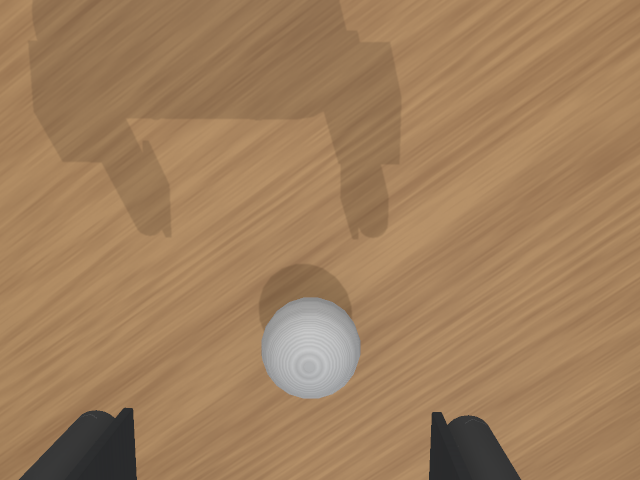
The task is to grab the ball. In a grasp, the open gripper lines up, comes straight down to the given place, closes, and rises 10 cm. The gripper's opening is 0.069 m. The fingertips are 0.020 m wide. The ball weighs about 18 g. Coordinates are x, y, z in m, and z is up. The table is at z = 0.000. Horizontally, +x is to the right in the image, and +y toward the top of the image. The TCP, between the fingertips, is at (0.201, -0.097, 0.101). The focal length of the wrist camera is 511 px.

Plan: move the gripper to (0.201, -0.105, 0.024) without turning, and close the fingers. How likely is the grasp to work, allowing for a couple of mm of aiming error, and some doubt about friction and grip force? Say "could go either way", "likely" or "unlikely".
could go either way

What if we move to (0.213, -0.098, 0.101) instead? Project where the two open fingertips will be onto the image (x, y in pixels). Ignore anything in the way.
(186, 455) and (480, 459)

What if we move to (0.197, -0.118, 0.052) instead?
(180, 425) and (386, 428)

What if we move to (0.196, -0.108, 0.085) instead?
(142, 454) and (397, 457)

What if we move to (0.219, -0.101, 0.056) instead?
(241, 382) and (455, 385)

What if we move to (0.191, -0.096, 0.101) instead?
(92, 444) and (385, 448)

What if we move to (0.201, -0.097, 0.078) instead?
(166, 402) and (413, 405)

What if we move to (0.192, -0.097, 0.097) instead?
(103, 439) and (388, 443)
